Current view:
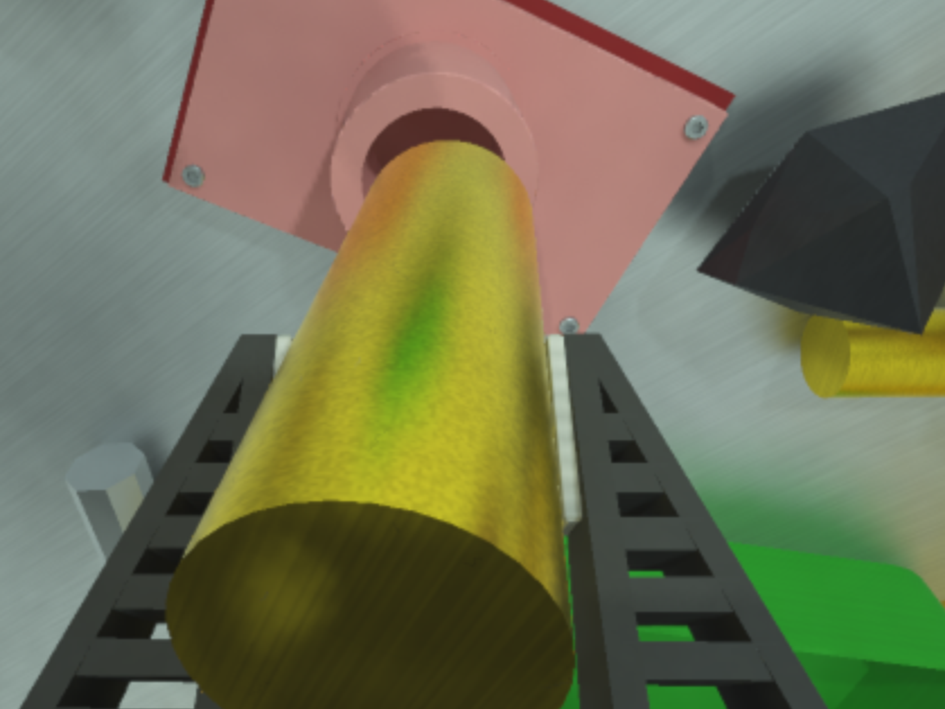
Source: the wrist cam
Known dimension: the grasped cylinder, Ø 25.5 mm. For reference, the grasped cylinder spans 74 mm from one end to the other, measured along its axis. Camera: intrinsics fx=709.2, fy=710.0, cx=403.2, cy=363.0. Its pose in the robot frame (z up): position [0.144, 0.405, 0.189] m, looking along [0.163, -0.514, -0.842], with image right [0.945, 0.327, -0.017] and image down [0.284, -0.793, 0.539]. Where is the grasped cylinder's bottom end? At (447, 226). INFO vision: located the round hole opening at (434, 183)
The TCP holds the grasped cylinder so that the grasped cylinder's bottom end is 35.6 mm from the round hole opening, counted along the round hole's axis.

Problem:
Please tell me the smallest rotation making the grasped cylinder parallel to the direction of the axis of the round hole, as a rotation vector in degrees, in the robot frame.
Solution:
[-1, 6, 0]
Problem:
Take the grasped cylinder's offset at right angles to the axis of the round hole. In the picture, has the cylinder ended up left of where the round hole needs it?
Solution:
No
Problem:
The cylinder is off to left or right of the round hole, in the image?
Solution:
Right
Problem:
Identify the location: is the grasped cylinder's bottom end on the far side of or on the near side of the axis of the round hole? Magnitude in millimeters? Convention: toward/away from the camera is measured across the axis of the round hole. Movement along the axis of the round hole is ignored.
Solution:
5.0 mm to the near side
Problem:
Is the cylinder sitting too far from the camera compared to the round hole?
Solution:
No
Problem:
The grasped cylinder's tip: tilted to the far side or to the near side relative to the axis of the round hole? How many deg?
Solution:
1° to the far side
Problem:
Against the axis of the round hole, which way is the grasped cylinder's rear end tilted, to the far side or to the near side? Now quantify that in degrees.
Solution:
1° to the near side
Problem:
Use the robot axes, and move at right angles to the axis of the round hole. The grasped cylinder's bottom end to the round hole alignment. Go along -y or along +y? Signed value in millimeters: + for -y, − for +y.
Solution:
5.2
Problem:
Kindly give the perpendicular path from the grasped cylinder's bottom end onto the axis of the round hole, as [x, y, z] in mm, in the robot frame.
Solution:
[0.6, -5.2, 0.0]
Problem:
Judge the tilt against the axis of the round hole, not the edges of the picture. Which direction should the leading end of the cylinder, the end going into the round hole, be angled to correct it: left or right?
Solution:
left
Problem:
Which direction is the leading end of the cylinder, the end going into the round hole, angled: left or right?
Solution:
right
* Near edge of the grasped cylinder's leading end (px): (441, 140)
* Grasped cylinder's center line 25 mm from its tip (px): (432, 301)
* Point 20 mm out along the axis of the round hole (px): (436, 220)
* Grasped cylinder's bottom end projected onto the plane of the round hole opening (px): (440, 157)
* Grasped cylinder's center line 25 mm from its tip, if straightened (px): (454, 304)
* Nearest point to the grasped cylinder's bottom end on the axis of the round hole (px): (438, 258)
